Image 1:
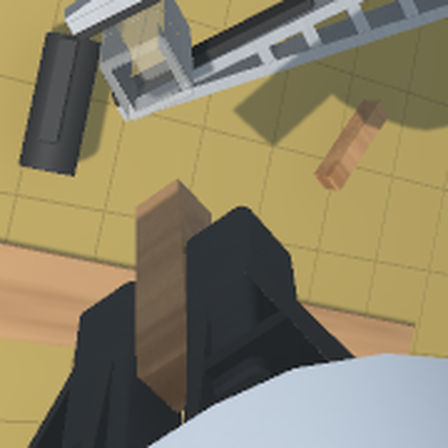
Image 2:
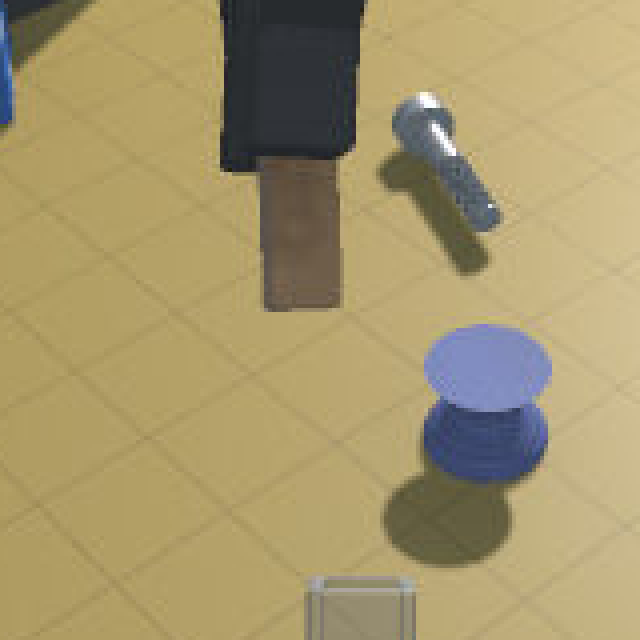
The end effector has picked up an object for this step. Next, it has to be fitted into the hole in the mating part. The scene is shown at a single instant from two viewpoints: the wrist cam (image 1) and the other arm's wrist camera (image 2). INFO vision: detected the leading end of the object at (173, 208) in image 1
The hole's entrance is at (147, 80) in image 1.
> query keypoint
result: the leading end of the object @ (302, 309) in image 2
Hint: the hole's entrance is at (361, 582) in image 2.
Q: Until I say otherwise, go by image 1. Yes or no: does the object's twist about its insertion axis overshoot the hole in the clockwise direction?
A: No
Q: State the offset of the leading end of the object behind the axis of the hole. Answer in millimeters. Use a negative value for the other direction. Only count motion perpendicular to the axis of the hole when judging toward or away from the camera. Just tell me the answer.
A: 5.1
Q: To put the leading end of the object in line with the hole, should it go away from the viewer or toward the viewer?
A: toward
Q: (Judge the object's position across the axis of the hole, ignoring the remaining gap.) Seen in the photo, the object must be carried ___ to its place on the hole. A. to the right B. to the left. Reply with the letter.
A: B
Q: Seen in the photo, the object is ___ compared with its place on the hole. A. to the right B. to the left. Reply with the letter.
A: A
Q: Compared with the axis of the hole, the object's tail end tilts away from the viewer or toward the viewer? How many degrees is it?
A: 2 degrees away
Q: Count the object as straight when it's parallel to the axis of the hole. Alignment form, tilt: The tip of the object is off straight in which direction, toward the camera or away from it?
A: The tip is off straight by 2° toward the camera.
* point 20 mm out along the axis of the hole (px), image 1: (145, 144)
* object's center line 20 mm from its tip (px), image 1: (178, 305)
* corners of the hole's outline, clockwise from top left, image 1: (110, 70), (158, 47), (182, 90), (135, 112)
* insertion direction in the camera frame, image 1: [-0.02, -0.43, 0.90]
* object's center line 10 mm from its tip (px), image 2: (298, 211)
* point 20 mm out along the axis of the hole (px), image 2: (363, 387)
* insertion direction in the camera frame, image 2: [-0.01, 0.99, 0.10]
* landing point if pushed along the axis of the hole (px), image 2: (301, 583)
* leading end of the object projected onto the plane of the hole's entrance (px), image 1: (171, 110)
